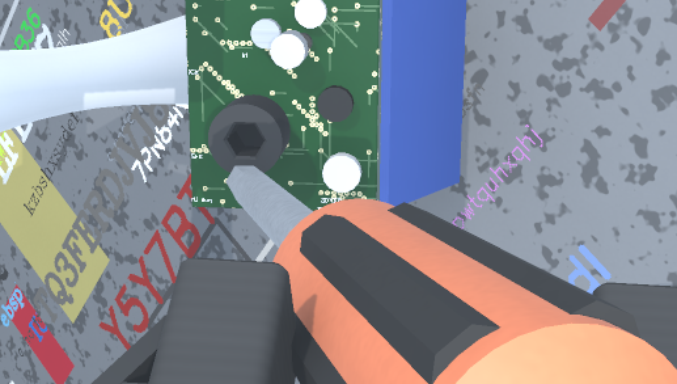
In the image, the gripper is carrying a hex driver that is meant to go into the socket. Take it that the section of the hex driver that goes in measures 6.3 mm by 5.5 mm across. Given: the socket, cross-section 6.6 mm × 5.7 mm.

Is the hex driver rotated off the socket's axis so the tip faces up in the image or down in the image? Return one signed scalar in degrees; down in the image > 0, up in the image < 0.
7.9
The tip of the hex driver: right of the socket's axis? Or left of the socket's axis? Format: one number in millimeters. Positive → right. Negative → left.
0.0
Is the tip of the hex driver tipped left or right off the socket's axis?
Left
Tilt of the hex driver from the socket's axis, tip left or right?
Left
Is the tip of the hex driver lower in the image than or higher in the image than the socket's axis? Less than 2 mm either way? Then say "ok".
Lower
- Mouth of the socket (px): (245, 140)
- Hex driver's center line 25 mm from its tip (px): (266, 201)
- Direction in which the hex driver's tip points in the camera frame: [-0.29, -0.12, 0.95]
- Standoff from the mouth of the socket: 2.4 mm
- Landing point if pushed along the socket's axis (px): (246, 177)
